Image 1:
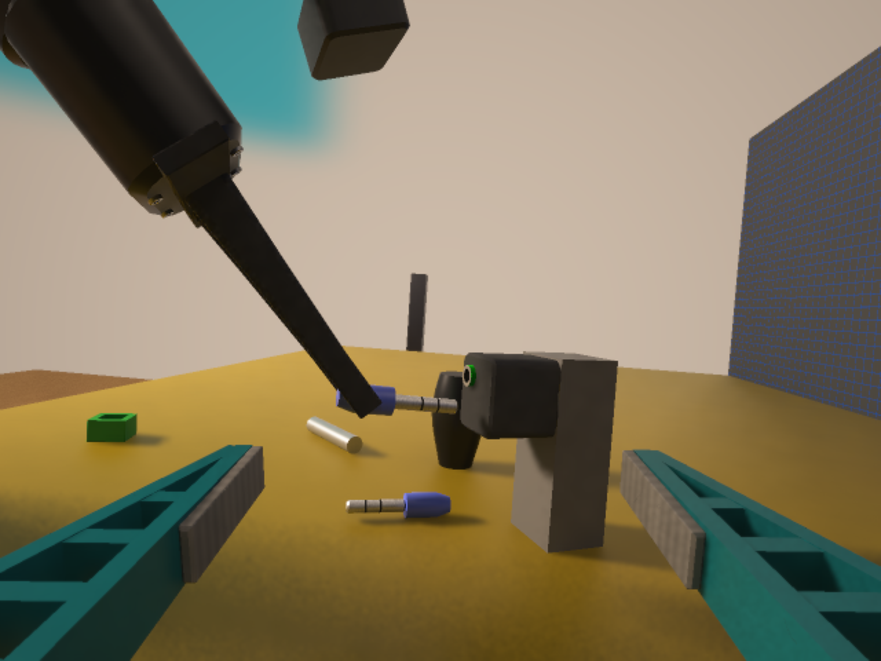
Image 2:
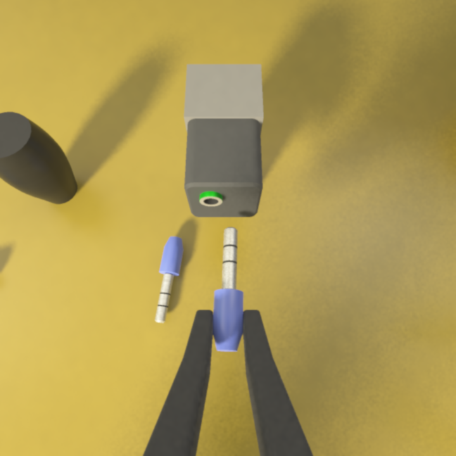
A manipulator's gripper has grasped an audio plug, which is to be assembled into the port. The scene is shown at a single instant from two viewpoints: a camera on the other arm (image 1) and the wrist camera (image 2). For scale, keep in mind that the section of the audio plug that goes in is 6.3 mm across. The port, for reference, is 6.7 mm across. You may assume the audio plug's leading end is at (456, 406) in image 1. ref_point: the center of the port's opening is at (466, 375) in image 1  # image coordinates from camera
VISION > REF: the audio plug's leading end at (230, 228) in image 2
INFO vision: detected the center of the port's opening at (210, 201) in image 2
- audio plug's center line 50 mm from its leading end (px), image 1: (345, 397)
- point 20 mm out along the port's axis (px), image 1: (426, 374)
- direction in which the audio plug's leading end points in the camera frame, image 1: [0.94, 0.13, 0.33]
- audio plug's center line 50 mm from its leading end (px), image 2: (227, 341)
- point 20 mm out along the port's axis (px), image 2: (210, 245)
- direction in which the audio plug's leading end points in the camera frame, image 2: [0.03, -0.91, 0.42]
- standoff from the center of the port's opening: 0.81 cm
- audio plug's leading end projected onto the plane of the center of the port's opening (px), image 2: (230, 213)
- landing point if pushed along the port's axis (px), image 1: (472, 406)

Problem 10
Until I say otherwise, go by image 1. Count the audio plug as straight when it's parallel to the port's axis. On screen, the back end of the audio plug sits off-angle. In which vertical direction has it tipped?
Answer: Up

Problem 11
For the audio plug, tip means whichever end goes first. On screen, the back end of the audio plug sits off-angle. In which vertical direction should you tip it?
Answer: Down

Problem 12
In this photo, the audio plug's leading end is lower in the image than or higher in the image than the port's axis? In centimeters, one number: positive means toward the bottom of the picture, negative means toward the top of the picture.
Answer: 1.43

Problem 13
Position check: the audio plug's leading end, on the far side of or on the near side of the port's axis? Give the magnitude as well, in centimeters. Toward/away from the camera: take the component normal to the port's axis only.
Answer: near side, 0.66 cm

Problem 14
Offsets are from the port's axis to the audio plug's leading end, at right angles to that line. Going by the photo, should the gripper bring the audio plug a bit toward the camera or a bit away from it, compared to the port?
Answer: A bit away from the camera, 6.6 mm.
